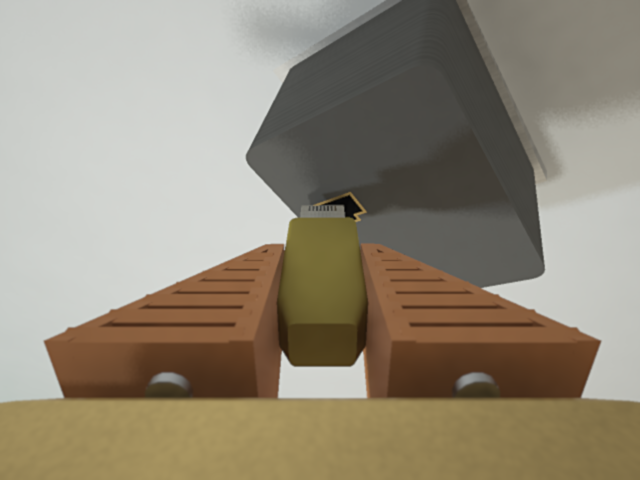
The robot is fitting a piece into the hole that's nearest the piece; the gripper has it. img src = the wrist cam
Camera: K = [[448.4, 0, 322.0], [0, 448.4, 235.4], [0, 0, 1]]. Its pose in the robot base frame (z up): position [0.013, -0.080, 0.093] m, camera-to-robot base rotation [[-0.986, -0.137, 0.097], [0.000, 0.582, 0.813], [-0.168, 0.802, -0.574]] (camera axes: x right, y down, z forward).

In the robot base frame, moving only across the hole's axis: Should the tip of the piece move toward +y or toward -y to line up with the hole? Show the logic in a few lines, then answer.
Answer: Move to the right ≈ 3.9 mm, along [-0.98, 0.16, 0.07]
Move further from the camera ≈ 0.1 mm, along [0.16, 0.98, 0.06]
y: 3.9 × 0.16 + 0.1 × 0.98 = 0.7 mm
Final answer: +y

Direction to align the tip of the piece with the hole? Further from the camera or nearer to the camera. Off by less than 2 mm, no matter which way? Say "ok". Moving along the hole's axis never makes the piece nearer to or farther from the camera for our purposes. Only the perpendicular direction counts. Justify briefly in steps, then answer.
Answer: Tip at [322, 216], hole at [338, 208]
Gap along the axis ≈ 4.5 mm
Pushed straight in, it lands at [325, 204]
Its miss has a component of 0.3 px nearer to the camera
Scale that way ≈ 2.38 px/mm
Offset = 0.3 / 2.38 = 0.1 mm
Final answer: ok

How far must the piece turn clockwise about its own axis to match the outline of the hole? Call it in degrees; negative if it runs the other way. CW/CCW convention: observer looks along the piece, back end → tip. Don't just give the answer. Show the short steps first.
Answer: Across its tip, its midline runs from [301, 216] to [343, 216]
Matched to the hole, that would run from [305, 226] to [340, 205]
So it's rolled about 33° clockwise
Final answer: -33

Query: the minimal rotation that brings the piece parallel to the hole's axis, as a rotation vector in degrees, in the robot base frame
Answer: [-23, 12, 2]

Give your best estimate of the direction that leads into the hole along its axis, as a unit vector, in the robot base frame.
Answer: [-0.05, 0.07, -1.00]

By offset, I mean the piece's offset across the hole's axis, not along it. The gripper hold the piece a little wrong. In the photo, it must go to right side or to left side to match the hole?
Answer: Right side

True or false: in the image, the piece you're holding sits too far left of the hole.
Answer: True

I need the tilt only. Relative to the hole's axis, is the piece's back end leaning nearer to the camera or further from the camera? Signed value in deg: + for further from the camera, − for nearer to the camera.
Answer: -25

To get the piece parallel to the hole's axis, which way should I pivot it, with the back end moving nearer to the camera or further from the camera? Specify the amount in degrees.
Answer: 25 deg further

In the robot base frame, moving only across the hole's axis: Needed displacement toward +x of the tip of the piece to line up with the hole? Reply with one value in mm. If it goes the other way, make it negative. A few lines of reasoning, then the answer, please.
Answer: Move to the right ≈ 3.9 mm, along [-0.98, 0.16, 0.07]
Move further from the camera ≈ 0.1 mm, along [0.16, 0.98, 0.06]
x: 3.9 × -0.98 + 0.1 × 0.16 = -3.8 mm
Final answer: -3.8

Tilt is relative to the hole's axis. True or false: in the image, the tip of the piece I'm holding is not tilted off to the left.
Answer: False

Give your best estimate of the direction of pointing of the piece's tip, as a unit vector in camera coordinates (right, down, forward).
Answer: [0.00, -0.46, 0.89]
